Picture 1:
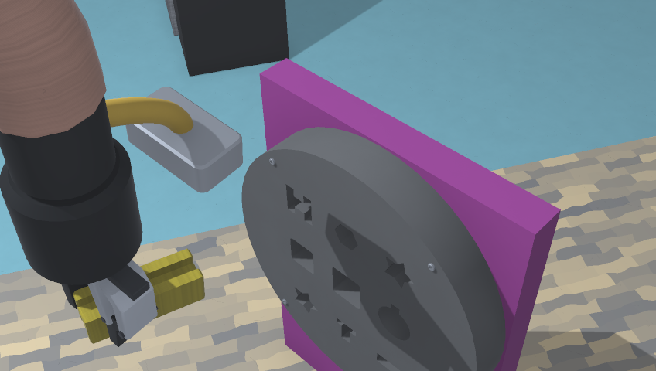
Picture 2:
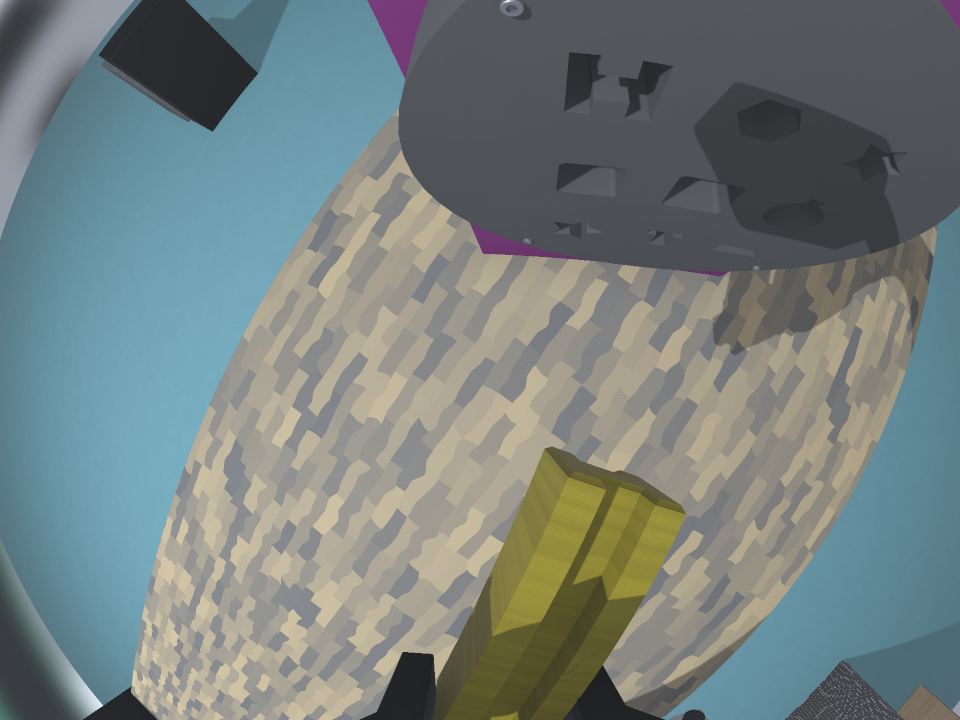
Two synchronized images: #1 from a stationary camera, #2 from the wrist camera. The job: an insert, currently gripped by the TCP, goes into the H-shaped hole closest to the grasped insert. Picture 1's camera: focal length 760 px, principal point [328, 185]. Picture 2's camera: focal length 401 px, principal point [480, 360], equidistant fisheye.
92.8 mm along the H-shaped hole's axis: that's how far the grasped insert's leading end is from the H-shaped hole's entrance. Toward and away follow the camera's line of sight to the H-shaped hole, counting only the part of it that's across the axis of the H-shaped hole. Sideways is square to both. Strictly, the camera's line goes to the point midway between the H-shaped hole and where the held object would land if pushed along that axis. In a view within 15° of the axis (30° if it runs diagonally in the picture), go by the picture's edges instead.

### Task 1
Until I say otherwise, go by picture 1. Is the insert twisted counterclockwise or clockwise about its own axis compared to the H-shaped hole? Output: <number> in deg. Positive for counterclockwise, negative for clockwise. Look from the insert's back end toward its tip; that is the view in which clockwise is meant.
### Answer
-7
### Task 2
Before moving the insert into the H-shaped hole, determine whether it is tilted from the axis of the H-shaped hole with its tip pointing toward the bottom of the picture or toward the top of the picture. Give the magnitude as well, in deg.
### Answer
14° down
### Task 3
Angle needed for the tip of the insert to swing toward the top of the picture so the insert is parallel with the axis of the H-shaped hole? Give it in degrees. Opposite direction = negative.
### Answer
14
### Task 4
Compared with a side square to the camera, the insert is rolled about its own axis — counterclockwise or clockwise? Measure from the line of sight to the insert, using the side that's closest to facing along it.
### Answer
counterclockwise
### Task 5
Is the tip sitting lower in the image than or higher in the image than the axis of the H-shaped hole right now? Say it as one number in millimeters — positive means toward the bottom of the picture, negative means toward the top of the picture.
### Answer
-3.1
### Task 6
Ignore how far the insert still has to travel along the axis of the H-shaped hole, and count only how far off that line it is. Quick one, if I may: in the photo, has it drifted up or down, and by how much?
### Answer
Up, 3.1 mm
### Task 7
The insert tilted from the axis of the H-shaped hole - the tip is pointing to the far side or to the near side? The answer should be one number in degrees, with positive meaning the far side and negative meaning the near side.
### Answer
-8
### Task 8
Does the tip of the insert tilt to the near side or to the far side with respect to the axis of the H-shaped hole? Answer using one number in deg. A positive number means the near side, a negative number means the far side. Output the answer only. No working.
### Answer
8
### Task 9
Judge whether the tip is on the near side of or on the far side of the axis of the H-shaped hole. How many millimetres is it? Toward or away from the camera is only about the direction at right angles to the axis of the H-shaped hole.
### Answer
4.5 mm to the near side
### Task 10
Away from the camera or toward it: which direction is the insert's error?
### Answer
Toward the camera.
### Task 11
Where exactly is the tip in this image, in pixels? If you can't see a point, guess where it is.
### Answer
[197, 272]
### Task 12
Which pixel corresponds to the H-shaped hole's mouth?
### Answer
[299, 204]
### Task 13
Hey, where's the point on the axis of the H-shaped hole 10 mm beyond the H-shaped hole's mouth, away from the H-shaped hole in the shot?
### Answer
[289, 212]
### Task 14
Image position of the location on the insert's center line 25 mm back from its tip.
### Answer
[160, 287]
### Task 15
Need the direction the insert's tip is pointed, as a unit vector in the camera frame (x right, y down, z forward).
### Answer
[0.87, -0.32, 0.38]
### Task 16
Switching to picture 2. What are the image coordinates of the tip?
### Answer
[611, 474]
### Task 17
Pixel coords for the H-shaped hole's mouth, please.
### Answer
[614, 89]
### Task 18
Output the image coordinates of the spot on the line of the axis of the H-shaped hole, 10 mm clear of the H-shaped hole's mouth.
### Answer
[617, 118]
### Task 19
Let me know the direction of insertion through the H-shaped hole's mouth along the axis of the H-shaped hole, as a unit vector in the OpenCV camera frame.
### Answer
[0.08, -1.00, 0.02]
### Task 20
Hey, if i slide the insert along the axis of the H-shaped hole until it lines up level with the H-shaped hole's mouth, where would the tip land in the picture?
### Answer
[618, 76]
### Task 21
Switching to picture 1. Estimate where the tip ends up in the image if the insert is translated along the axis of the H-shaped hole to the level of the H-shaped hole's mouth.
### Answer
[298, 199]
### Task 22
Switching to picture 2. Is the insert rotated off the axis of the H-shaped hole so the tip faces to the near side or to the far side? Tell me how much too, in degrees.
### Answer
6° to the far side
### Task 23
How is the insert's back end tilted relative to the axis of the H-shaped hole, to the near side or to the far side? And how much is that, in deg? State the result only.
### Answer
6° to the near side
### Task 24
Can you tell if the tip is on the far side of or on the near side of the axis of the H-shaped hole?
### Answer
near side
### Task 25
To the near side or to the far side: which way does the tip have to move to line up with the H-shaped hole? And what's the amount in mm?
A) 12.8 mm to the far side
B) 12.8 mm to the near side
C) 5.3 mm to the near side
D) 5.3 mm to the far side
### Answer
D
